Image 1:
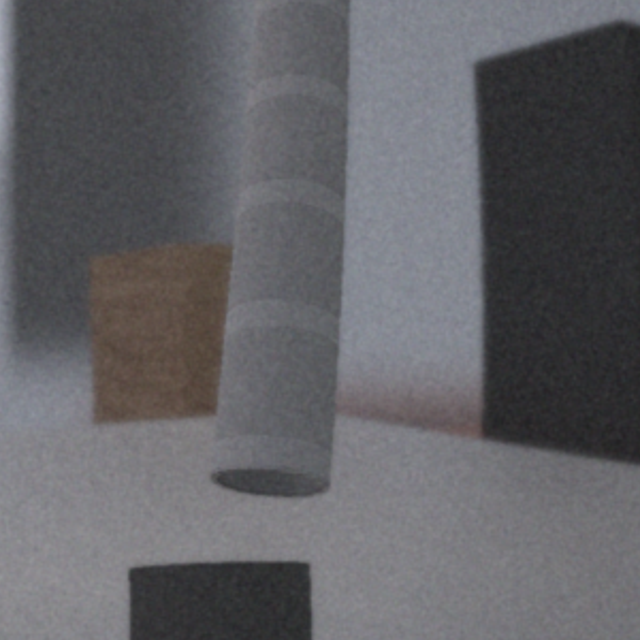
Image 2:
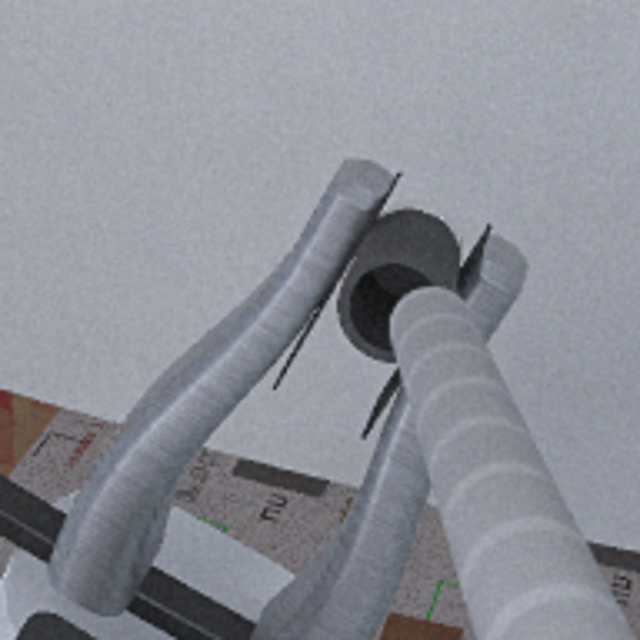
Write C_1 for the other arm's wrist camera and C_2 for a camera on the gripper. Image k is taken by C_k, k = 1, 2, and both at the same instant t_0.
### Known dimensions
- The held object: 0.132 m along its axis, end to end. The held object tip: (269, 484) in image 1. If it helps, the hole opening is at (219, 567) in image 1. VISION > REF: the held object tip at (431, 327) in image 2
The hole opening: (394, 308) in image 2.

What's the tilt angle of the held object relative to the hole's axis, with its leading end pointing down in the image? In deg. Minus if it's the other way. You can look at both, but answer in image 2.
-1

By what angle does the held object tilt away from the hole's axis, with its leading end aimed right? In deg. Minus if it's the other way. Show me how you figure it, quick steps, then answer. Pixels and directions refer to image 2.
Leading end at (431, 327)
50 mm back along its center line: (484, 466)
If it were straight, that would be at (402, 462)
The difference has a component of 81.4 px right
At about 10.51 px/mm, that's 81.4 / 10.51 = 7.7 mm
Its rear end leans asin(7.7 / 50) = 9° that way, so its leading end points left
Answer: -9
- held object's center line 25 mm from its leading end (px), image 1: (289, 233)
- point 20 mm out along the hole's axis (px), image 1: (212, 340)
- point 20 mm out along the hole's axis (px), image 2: (381, 349)
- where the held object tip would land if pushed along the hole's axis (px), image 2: (434, 312)
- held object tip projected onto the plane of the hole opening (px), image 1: (272, 567)

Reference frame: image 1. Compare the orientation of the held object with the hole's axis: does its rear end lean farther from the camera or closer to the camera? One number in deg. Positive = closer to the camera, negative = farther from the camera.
-5

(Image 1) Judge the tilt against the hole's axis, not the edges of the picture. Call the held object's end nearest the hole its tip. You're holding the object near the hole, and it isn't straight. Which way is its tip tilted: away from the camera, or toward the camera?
toward
